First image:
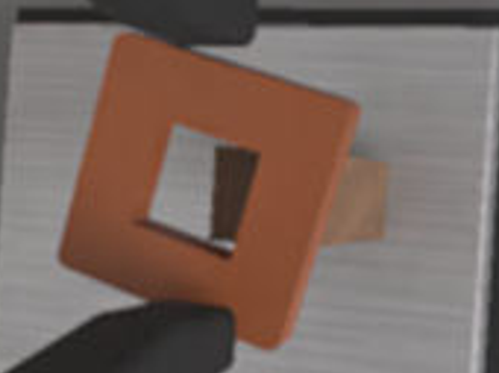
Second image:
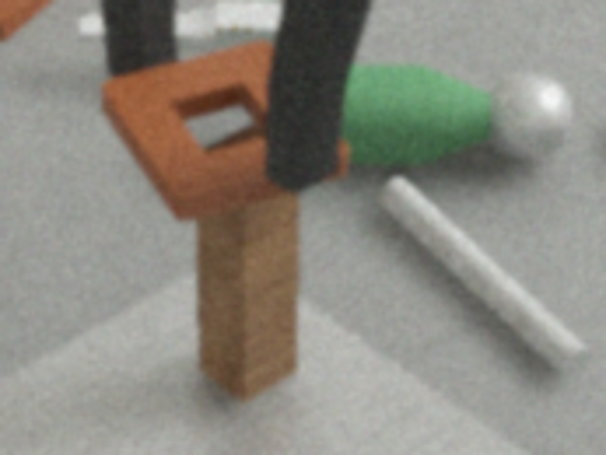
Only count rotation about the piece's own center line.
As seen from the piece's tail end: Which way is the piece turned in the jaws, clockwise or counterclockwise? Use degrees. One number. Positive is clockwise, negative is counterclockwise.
15
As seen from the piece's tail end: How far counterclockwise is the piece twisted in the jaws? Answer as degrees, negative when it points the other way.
-15
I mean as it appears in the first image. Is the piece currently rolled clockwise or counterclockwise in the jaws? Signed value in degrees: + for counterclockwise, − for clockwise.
-15
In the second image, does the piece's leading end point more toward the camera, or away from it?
Away
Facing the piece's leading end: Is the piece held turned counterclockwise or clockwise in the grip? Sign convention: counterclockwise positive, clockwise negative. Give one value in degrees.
15
